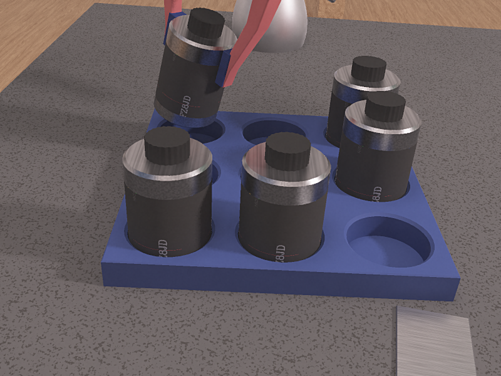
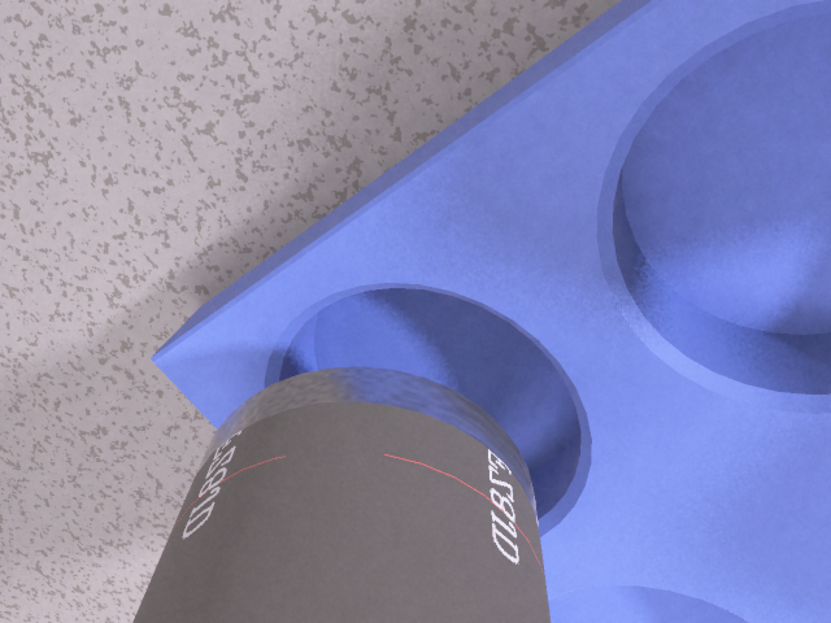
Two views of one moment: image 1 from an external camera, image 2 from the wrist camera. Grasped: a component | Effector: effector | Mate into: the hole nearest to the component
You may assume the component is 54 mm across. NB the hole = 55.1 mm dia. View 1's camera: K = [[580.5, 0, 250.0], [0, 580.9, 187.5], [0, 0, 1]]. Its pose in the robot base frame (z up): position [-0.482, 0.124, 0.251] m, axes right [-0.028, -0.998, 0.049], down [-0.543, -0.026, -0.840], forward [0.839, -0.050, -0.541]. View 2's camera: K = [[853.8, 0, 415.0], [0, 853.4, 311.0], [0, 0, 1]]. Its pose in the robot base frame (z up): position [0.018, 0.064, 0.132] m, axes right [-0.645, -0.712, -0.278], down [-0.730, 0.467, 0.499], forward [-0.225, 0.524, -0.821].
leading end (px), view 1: [185, 110]
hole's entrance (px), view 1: [191, 128]
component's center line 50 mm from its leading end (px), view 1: [197, 58]
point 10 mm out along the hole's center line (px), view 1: [191, 117]
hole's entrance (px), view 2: [420, 432]
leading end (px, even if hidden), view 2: [366, 502]
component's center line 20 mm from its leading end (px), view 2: [353, 595]
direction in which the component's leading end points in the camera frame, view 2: [0.04, -0.46, 0.88]
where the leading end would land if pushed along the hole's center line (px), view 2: [396, 440]
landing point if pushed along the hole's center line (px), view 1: [185, 127]
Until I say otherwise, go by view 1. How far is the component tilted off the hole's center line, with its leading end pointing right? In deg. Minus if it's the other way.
-12
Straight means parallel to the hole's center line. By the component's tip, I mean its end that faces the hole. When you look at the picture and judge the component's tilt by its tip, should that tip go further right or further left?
The tip should go further right.
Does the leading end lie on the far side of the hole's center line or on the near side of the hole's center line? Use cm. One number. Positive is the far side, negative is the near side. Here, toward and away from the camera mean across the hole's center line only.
0.1
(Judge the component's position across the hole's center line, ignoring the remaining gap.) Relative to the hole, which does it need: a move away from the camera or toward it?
toward
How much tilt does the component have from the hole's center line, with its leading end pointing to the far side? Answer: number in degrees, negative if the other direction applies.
7
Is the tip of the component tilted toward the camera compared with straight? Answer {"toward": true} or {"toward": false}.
{"toward": false}
